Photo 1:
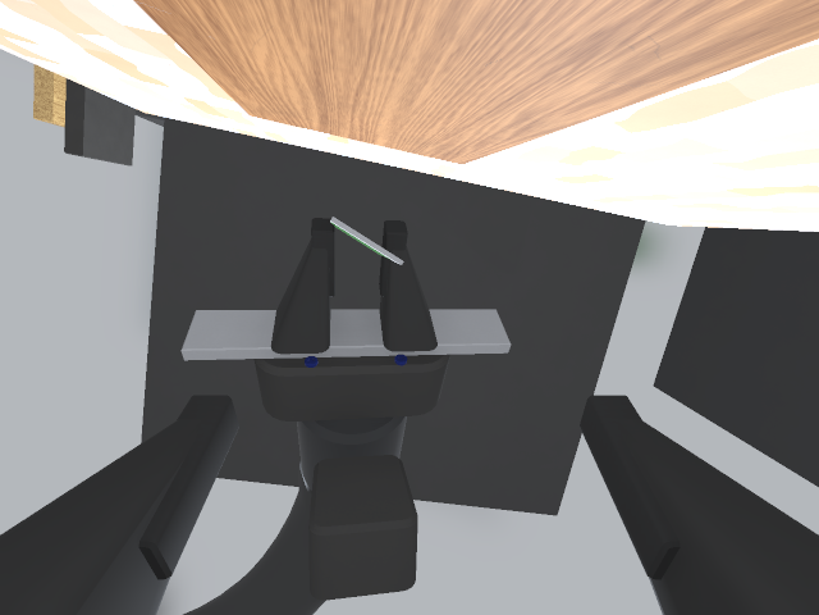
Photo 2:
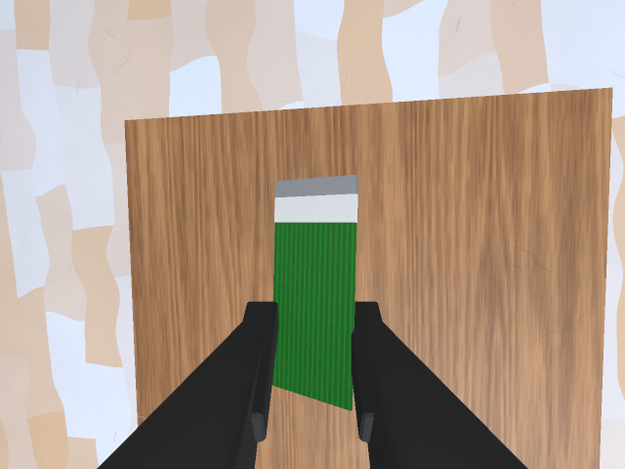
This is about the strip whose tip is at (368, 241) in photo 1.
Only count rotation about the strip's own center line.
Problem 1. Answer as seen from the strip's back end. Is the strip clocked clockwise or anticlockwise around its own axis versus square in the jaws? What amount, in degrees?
30.8° anticlockwise
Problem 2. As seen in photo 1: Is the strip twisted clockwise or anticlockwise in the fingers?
Clockwise
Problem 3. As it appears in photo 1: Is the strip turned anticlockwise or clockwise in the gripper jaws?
Clockwise
